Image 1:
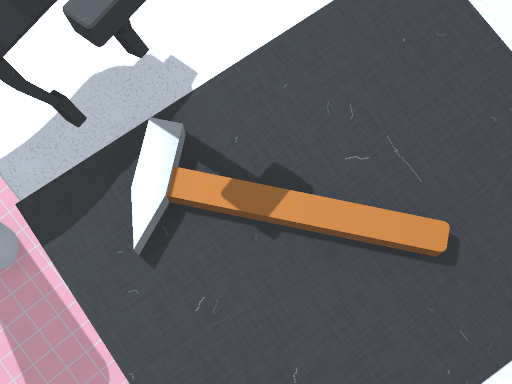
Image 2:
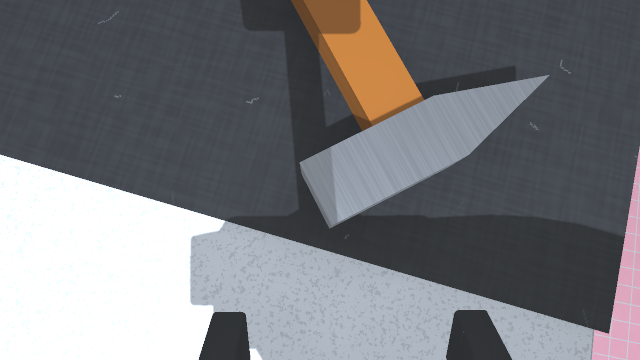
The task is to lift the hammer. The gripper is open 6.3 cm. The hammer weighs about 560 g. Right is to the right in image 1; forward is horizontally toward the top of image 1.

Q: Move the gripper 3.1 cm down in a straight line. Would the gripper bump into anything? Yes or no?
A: No
